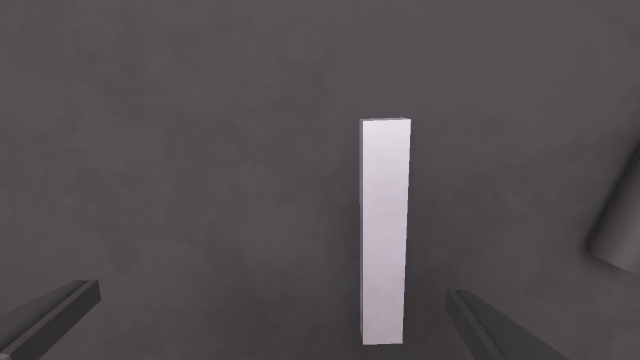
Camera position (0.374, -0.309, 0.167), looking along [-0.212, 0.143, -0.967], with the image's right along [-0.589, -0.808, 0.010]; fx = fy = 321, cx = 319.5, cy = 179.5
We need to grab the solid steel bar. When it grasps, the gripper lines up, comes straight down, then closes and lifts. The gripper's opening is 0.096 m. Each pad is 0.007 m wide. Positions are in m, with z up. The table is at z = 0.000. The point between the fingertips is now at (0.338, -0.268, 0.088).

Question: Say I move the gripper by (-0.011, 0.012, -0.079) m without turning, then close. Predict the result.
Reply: A finger hits the solid steel bar on the way in.

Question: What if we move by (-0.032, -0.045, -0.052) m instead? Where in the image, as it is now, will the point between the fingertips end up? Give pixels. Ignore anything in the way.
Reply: (414, 220)

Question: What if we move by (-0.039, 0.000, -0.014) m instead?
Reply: (348, 346)

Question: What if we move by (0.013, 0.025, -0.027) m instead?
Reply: (206, 261)

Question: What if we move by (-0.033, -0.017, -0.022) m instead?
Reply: (377, 296)

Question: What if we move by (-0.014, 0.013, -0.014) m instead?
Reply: (275, 318)

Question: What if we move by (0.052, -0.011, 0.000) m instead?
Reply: (178, 117)

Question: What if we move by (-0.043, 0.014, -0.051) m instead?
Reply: (322, 309)

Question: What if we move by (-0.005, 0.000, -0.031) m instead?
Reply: (293, 254)
